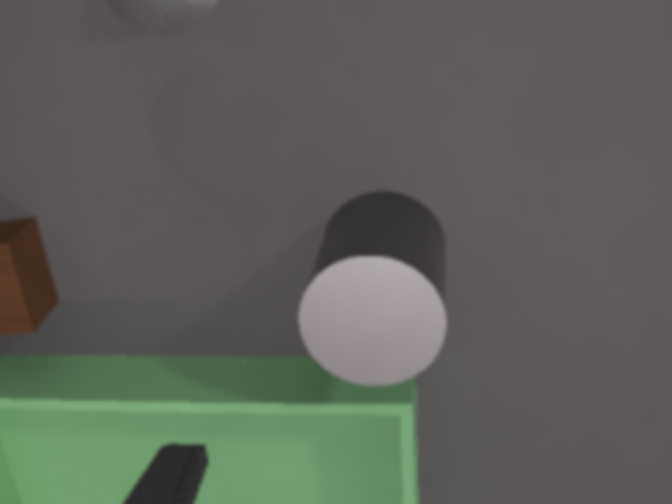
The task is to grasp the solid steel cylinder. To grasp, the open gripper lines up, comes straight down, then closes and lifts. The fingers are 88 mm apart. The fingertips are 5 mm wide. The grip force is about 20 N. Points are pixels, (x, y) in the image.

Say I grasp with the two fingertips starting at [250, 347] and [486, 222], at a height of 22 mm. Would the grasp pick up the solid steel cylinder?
Yes
